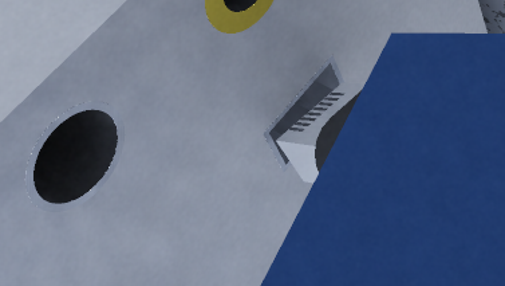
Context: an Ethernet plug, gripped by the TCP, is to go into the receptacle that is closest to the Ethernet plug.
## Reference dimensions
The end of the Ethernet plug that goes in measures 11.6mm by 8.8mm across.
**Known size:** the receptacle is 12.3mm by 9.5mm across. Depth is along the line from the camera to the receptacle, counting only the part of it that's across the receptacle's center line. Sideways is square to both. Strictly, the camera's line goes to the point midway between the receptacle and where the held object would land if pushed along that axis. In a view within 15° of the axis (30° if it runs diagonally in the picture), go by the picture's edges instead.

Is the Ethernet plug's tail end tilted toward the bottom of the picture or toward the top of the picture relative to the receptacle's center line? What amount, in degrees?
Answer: up, 10°
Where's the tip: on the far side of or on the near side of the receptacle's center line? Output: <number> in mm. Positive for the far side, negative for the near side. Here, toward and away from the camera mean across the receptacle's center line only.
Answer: 0
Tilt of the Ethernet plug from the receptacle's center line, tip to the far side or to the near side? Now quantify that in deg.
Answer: far side, 30°
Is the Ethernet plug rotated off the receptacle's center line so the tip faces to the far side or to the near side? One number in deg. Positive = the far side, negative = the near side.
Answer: 30
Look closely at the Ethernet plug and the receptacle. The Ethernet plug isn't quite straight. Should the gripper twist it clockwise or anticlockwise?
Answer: anticlockwise
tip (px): [322, 131]
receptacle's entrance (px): [308, 113]
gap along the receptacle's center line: 4 mm
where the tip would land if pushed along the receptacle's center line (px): [302, 120]
